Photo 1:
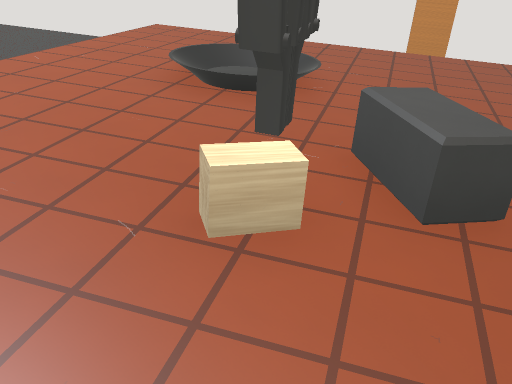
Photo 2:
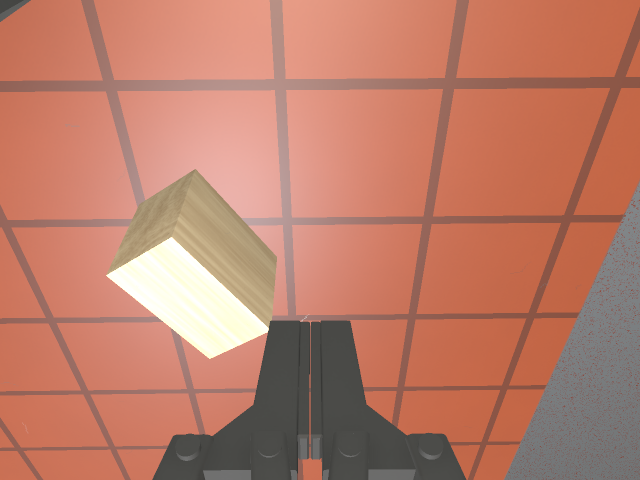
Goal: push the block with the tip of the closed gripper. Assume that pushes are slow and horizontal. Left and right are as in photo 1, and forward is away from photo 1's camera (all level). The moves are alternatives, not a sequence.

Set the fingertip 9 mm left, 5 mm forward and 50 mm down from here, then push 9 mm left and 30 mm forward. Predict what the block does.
It slides, and turns clockwise by about 45° (seen from above).

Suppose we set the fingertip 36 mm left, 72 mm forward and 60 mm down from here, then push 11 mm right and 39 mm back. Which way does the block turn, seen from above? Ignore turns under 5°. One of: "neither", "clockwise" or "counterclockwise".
counterclockwise

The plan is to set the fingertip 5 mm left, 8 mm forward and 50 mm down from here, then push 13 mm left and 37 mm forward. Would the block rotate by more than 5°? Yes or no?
Yes
